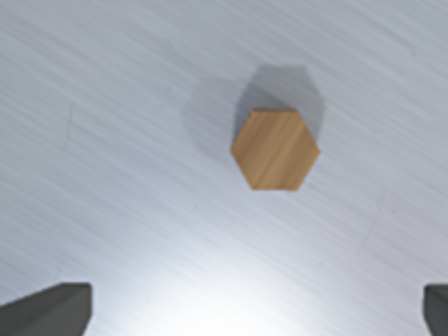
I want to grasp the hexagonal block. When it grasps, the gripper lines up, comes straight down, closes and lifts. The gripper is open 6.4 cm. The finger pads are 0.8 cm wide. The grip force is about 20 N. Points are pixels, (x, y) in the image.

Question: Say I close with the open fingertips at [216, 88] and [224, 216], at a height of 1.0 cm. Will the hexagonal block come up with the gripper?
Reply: No.
